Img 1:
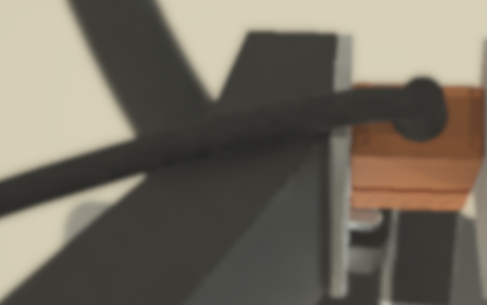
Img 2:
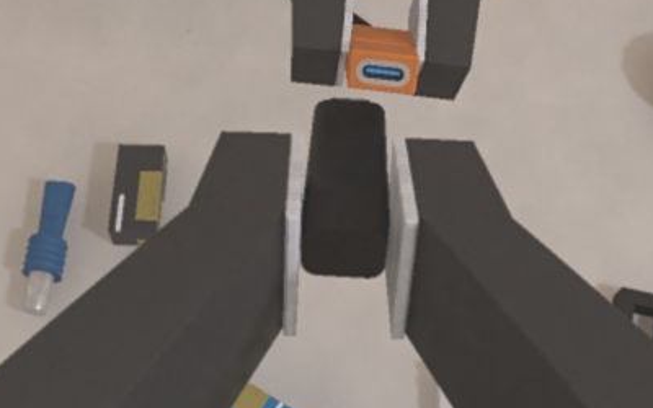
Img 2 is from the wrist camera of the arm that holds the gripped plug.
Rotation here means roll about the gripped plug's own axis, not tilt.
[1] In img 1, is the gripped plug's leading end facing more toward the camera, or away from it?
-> toward

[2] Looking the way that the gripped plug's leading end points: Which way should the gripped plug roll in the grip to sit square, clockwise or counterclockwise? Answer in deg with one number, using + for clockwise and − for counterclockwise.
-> 0

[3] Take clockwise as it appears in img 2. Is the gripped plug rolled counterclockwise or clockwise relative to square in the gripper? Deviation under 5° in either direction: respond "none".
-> none
